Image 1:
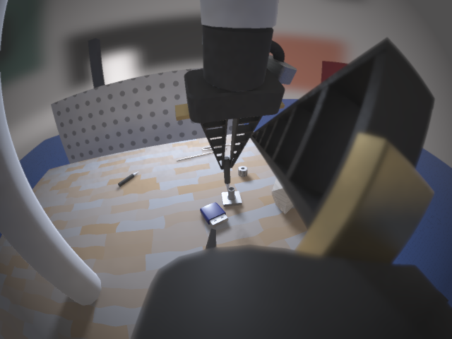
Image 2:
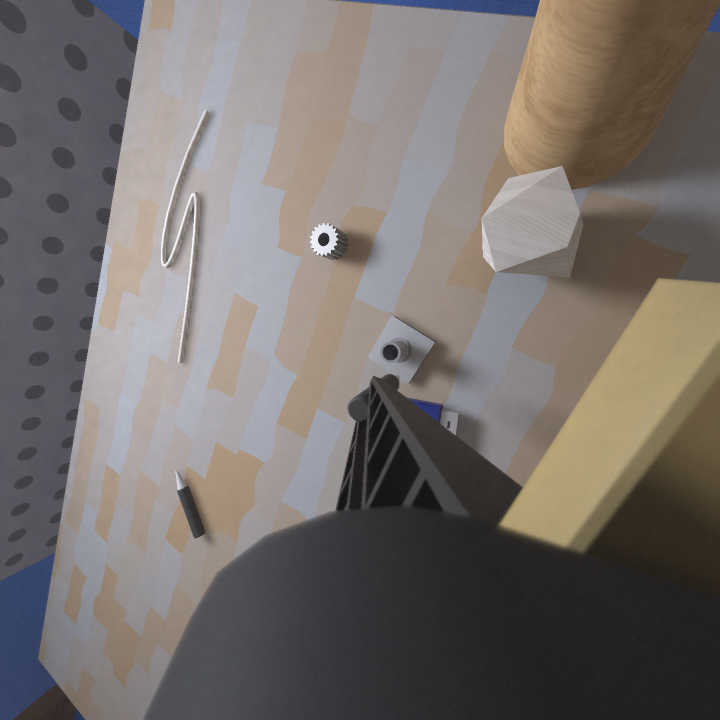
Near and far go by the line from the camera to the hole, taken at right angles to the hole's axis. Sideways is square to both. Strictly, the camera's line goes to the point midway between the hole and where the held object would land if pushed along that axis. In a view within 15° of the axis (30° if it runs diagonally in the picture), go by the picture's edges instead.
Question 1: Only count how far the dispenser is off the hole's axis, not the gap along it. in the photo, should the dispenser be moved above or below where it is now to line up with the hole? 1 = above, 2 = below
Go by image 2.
1
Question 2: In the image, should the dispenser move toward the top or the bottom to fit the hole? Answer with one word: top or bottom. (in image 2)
top
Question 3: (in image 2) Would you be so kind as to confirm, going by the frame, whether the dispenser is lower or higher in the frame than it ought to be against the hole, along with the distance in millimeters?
Lower, 15 mm
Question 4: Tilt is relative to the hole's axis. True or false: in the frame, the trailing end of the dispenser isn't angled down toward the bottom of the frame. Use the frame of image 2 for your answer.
False
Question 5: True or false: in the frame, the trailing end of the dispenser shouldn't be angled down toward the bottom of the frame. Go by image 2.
True
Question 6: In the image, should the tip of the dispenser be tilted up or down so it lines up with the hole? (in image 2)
down
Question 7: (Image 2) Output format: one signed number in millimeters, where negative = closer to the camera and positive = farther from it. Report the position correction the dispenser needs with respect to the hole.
2
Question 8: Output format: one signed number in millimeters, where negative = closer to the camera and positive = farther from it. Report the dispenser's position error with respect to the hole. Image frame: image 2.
-2
